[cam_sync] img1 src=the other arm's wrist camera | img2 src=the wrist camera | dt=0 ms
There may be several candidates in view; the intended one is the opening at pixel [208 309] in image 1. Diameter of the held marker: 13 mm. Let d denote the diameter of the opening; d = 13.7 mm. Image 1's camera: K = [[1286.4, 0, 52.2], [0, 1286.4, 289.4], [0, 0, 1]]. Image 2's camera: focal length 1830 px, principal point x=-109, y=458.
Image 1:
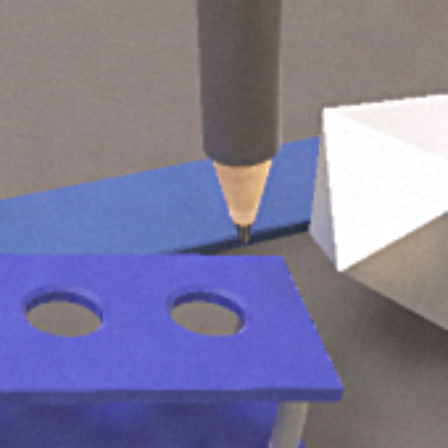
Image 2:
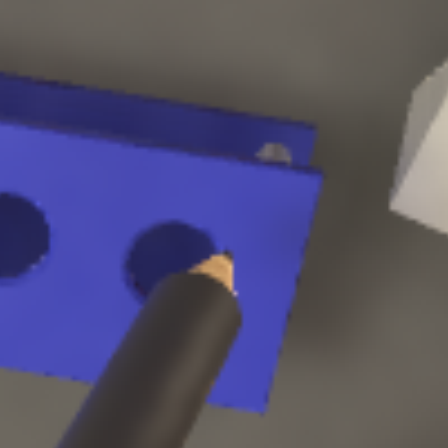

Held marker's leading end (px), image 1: x=244, y=241
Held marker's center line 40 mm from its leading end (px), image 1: x=239, y=44
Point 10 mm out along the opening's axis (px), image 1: x=217, y=263
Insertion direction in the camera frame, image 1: [-0.09, 0.82, 0.57]
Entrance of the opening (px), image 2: x=173, y=267
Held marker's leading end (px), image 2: x=227, y=253
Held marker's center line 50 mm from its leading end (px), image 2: x=137, y=417
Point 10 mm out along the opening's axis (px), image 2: x=172, y=293
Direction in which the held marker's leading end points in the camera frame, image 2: [0.36, -0.49, 0.79]
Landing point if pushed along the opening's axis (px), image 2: x=227, y=229
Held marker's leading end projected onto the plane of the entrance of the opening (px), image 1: x=234, y=286
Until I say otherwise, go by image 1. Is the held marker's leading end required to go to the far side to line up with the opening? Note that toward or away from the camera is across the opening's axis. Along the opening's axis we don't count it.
No
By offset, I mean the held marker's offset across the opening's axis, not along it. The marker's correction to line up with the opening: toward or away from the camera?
Toward
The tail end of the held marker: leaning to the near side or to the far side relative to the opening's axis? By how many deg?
Near side, 8°
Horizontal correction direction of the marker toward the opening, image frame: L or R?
L
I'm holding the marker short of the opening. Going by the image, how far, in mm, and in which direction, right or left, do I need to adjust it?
3.7 mm, left
